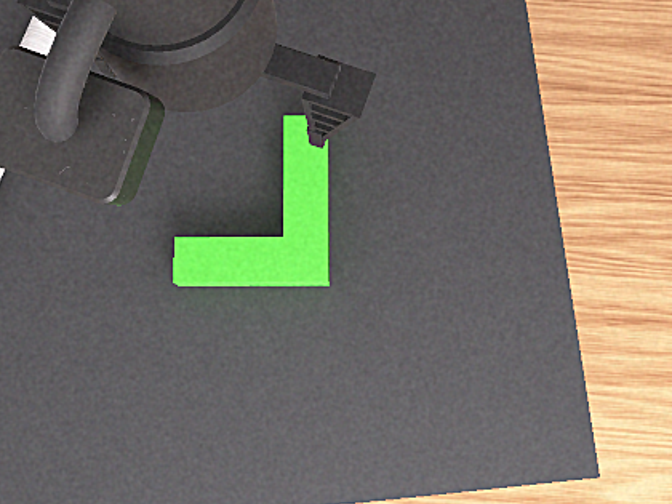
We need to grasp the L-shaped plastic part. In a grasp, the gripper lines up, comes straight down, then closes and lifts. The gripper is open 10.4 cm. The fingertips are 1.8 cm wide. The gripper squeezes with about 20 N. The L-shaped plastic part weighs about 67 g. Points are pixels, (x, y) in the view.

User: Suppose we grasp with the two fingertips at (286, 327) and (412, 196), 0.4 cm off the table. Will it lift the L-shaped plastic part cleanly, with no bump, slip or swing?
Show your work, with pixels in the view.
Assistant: Way in: clear.
The fingers overlap it by 1.5 cm from their tips.
They only catch its edge, so the first finger pushes it aside.
Answer: No
